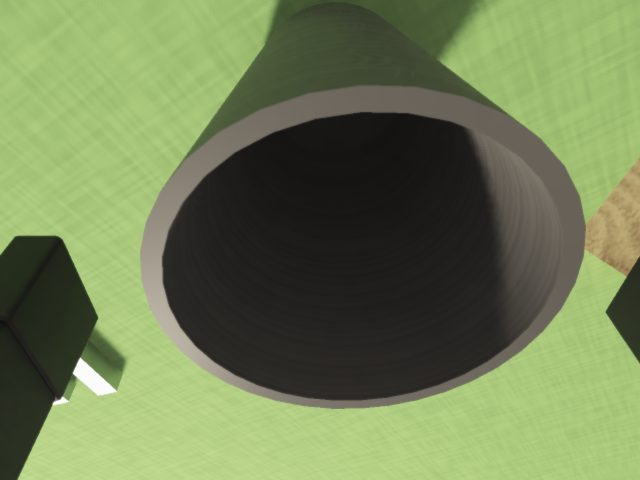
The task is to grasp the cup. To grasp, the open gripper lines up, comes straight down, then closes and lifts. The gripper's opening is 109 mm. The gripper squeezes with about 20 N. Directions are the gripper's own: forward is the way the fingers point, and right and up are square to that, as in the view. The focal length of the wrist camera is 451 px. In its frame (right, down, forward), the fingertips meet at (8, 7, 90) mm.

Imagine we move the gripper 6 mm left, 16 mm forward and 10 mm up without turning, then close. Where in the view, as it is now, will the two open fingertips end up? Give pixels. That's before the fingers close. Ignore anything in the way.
(69, 193) and (579, 190)

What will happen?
It's held firmly, and lifts cleanly.
